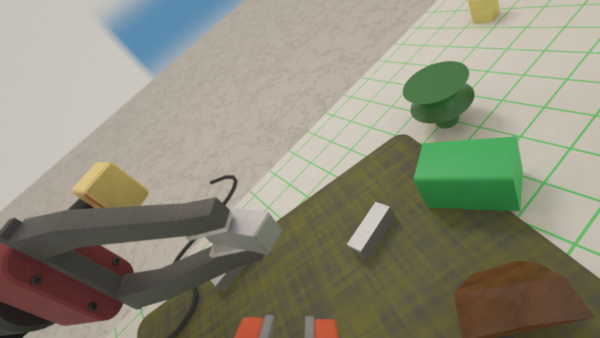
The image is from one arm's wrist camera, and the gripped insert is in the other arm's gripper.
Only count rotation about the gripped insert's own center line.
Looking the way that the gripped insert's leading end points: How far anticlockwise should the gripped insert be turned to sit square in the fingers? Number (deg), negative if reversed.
-6
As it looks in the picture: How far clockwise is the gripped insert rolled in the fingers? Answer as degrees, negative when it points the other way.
6
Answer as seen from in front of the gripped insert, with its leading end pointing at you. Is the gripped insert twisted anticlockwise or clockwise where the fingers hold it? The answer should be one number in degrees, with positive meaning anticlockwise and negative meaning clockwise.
-6
